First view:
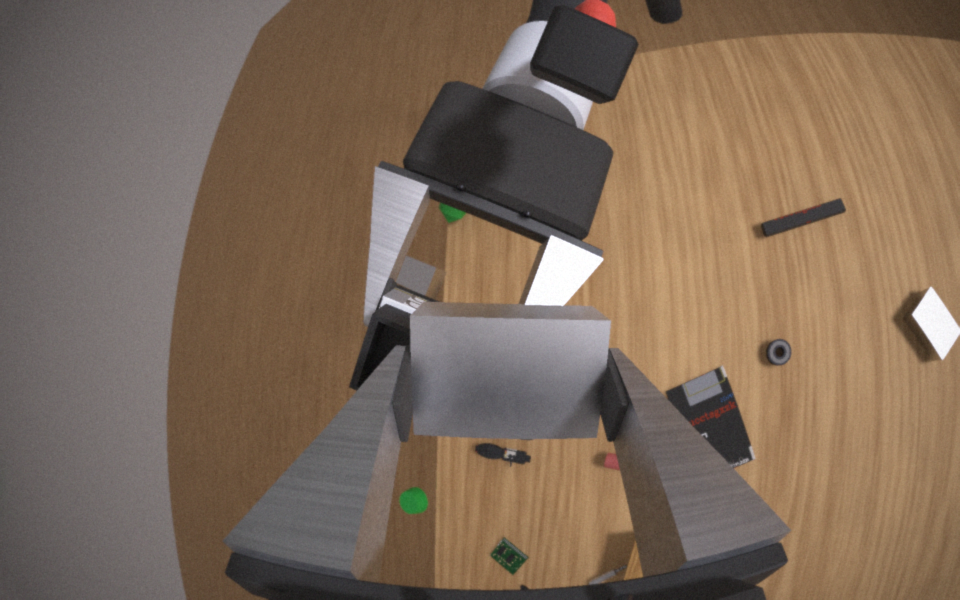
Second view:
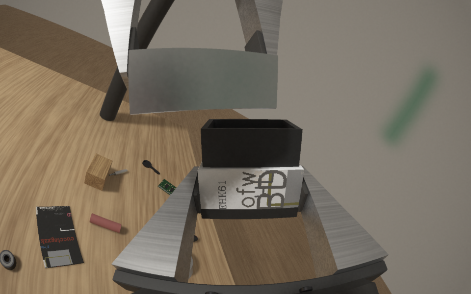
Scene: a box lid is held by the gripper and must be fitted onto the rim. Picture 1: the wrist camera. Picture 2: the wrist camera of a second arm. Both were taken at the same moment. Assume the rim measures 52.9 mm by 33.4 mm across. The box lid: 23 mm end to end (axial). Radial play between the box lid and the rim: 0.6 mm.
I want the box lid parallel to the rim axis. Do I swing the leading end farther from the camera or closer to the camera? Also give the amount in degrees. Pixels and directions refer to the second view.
0°
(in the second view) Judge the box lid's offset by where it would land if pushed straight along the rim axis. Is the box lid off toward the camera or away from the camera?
toward the camera
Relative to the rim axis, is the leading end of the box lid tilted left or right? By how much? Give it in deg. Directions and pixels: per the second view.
1° left
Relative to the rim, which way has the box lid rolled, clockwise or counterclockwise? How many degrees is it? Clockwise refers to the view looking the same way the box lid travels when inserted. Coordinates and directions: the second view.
21° counterclockwise
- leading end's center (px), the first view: [506, 357]
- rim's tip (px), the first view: [421, 377]
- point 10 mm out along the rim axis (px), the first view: [417, 387]
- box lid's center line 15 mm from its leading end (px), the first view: [508, 372]
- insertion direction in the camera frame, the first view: [0.02, -0.18, 0.98]
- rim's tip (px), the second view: [250, 123]
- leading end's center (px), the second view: [199, 106]
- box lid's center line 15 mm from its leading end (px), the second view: [199, 73]
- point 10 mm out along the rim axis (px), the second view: [250, 106]
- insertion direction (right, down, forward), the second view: [0.00, 0.96, 0.29]
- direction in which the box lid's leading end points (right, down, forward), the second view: [-0.02, 0.96, 0.29]
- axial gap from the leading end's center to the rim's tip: 0.012 m
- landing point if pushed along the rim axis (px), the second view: [200, 131]
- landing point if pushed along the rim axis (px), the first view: [505, 347]
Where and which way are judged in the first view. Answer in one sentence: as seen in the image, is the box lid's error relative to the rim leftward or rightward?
Its error is rightward.
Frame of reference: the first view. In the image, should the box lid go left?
Yes
